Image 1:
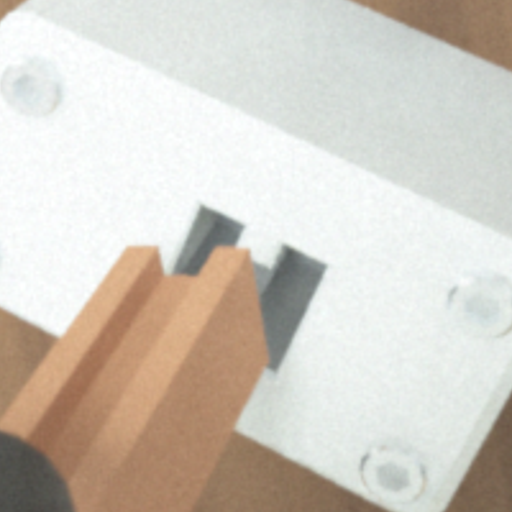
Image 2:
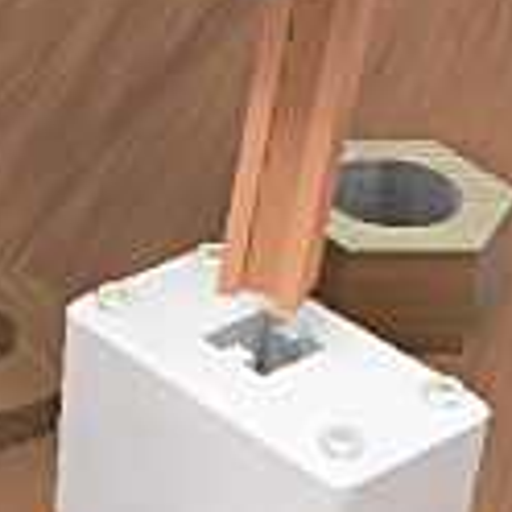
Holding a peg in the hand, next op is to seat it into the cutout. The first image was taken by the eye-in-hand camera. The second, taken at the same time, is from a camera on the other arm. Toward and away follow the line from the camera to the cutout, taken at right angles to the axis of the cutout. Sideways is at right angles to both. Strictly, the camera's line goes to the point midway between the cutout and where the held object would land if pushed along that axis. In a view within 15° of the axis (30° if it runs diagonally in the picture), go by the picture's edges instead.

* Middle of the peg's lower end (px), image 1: (197, 302)
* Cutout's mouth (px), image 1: (237, 291)
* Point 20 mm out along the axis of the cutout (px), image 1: (174, 398)
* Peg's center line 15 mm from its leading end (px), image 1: (137, 400)
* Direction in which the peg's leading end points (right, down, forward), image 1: [0.44, -0.39, 0.81]
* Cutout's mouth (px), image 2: (263, 339)
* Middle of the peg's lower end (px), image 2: (265, 287)
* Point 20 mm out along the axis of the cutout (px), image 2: (280, 207)
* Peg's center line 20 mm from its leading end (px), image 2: (294, 145)
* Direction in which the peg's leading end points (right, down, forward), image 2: [-0.12, 0.81, 0.57]
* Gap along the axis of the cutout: 10.3 mm
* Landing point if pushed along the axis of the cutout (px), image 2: (257, 354)
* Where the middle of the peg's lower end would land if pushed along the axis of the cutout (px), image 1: (229, 252)
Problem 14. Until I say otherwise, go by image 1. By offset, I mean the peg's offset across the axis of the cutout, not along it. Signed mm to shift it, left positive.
-2.4 mm
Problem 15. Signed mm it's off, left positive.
2.4 mm
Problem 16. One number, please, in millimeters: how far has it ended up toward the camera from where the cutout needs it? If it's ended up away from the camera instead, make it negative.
+3.0 mm
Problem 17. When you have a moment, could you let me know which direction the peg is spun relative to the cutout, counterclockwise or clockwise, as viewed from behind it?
Counterclockwise
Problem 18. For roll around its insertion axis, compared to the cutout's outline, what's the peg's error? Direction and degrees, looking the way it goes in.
Counterclockwise 29°
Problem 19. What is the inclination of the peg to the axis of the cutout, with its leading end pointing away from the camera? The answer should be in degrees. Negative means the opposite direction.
-5
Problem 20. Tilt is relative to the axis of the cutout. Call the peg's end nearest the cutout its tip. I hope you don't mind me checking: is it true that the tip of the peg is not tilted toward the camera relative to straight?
No
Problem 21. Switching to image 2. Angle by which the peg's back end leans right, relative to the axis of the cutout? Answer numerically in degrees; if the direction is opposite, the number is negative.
4
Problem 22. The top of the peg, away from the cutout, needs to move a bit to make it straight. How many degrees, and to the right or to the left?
4° to the left
